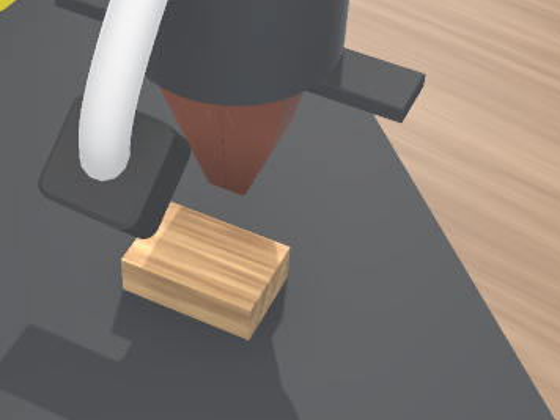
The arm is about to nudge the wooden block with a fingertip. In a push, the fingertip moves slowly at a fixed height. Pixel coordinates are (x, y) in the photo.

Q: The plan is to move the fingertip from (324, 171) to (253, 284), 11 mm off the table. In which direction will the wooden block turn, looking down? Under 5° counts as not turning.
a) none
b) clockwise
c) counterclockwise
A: b

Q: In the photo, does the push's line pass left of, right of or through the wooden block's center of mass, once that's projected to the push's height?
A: Right of it
